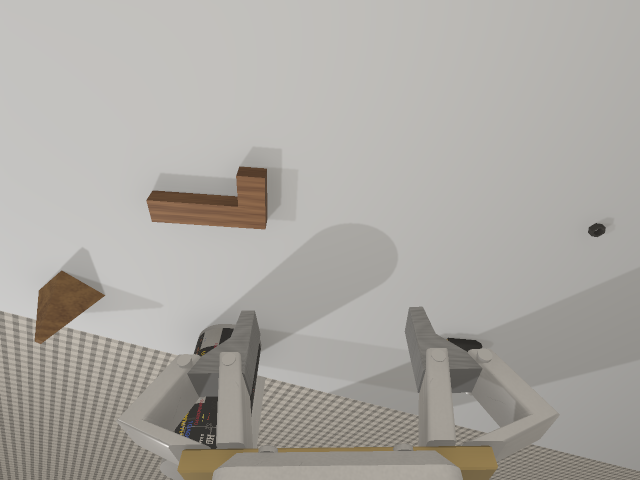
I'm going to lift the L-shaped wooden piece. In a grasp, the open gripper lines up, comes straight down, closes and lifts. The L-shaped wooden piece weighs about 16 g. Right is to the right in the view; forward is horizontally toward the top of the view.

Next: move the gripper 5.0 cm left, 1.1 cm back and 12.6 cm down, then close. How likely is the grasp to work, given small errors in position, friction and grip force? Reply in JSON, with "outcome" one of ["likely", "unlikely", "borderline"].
{"outcome": "borderline"}

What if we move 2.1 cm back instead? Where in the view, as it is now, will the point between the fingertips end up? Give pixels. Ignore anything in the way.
[330, 351]

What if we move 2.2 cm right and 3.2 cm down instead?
[377, 264]

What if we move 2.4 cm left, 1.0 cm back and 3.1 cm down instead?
[280, 281]

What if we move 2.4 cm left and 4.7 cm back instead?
[279, 382]

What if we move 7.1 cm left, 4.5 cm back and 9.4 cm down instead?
[221, 249]

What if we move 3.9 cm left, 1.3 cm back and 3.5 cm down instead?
[250, 279]

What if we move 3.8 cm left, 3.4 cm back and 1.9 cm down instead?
[252, 333]

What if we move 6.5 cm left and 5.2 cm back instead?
[195, 387]
